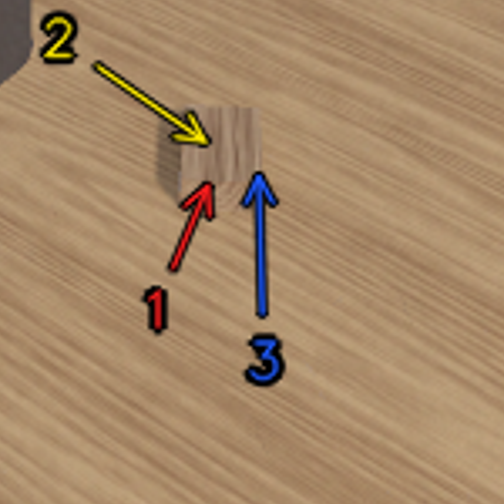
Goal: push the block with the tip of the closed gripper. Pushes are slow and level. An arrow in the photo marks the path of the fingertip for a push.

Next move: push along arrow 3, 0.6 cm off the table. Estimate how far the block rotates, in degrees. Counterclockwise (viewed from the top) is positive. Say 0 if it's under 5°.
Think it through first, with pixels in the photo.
The push goes from [262, 314] to [258, 176].
In the photo, it goes mostly up.
The center of mass is at [220, 157].
The push's line passes right of the center of mass.
Pushing up, right of the center of mass, turns it counterclockwise.
Answer: 34
